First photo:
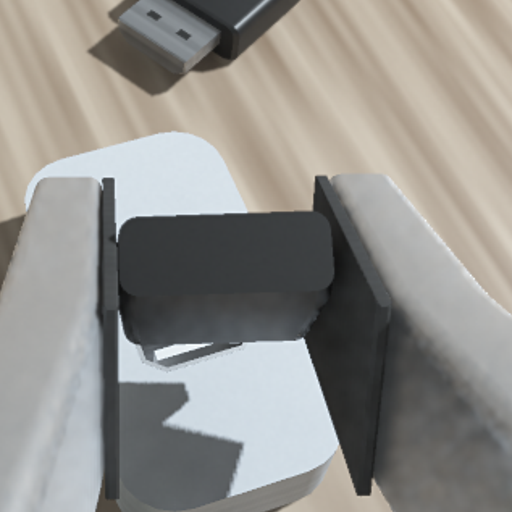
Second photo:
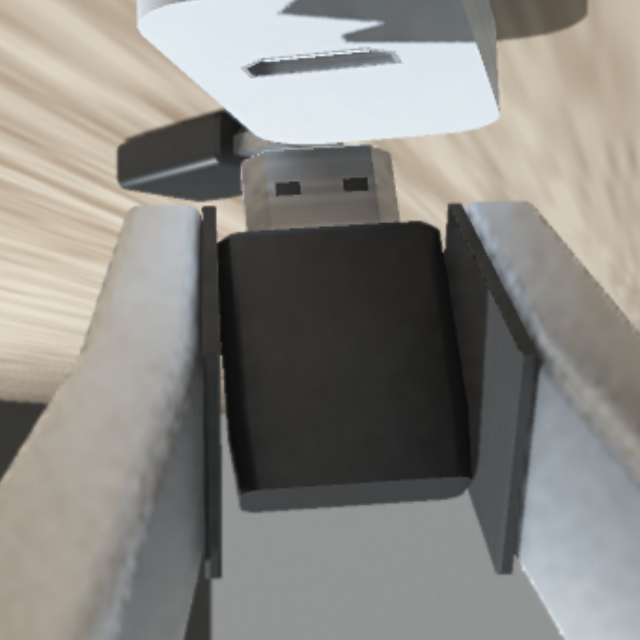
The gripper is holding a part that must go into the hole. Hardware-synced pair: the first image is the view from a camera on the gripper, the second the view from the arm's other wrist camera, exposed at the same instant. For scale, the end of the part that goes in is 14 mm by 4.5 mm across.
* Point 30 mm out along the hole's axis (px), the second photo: [326, 371]
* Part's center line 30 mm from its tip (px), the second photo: [351, 470]
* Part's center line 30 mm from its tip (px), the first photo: [224, 259]
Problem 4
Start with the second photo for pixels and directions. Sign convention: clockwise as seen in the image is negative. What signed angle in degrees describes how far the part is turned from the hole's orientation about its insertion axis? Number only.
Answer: -17.5
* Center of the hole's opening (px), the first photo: [197, 340]
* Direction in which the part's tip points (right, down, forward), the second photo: [-0.07, -0.90, 0.42]
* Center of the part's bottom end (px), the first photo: [212, 324]
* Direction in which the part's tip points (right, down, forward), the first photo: [0.05, 0.28, 0.96]
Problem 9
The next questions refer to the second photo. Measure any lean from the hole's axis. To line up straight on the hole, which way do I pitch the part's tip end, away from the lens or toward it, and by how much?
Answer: Toward the lens, 16.1°
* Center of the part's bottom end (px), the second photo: [315, 157]
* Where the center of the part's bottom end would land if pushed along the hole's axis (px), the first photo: [205, 363]
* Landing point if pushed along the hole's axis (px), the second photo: [312, 51]
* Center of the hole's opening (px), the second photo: [318, 62]
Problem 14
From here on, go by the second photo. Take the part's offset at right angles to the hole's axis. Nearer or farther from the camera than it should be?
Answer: nearer
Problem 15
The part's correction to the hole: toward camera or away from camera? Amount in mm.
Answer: Away from camera, 3 mm.
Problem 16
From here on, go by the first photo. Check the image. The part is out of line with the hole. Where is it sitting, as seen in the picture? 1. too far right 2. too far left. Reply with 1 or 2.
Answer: 1
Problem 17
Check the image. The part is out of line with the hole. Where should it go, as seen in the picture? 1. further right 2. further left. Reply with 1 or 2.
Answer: 2
